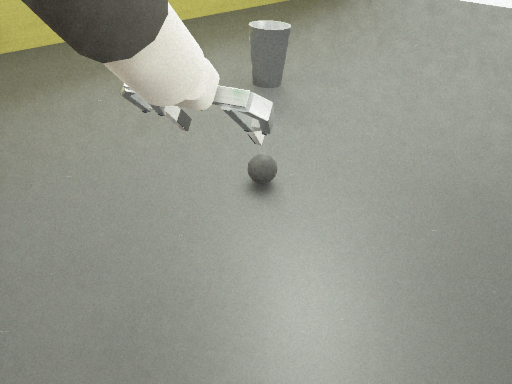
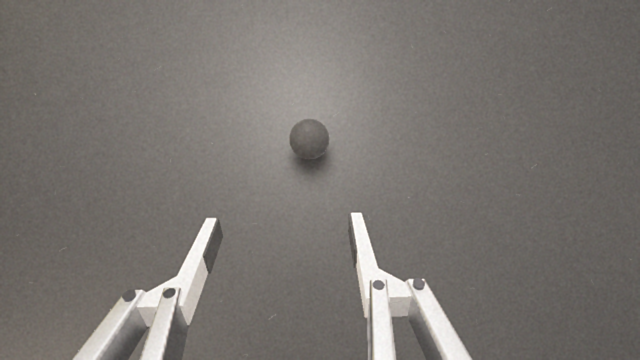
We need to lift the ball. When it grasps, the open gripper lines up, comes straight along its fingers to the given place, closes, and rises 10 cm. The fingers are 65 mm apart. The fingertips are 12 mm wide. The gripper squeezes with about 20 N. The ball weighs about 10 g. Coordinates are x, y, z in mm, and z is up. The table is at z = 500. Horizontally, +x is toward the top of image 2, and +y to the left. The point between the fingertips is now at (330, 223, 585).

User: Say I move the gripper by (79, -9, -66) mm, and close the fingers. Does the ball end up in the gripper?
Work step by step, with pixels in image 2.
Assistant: Open fingertips: (266, 140) and (350, 137)
Their height above the table: 20 mm
Way in: clear.
The fingers overlap it by 12 mm from their tips.
Width at the pads: 30 mm
Once gripped, the pads press on it about 20° from head-on.
Weight: about 10 g
Center of mass: (309, 139)
The pads can hold that.
Answer: Yes.
